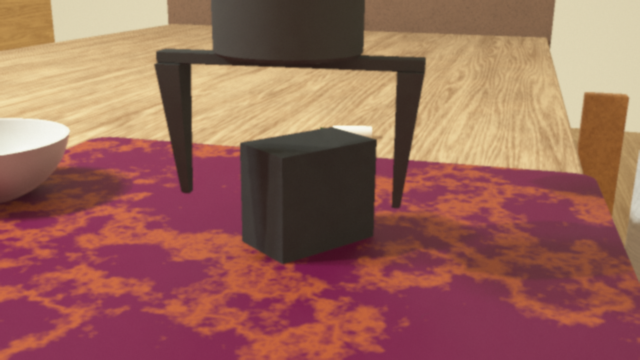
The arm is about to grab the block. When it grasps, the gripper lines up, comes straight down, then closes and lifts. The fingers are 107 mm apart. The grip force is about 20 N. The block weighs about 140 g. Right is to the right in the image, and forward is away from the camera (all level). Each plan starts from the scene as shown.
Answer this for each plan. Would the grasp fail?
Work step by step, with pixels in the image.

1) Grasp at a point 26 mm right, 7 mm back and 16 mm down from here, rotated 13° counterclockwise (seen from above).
Open fingertips: [234, 233] and [440, 232]
Their height above the table: 22 mm
Way in: clear.
Between the pads: nothing. They close 7 mm to the side of it.
Answer: Yes.

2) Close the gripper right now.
Open fingertips: [191, 192] and [392, 206]
Their height above the table: 38 mm
Way in: clear.
The fingers overlap it by 22 mm from their tips.
They meet a corner or a slope.
That's too steep for friction to hold.
Answer: Yes.

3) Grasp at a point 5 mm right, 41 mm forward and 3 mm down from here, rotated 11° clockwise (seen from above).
Open fingertips: [219, 169] and [389, 192]
Their height above the table: 35 mm
Way in: clear.
The fingers overlap it by 24 mm from their tips.
Width at the pads: 49 mm
Once gripped, the pads press on it about 20° from head-on.
Weight: about 140 g
Center of mass: [308, 191], 2 mm horizontally from the middle of where it's gripped
The pads can hold that.
Answer: No.
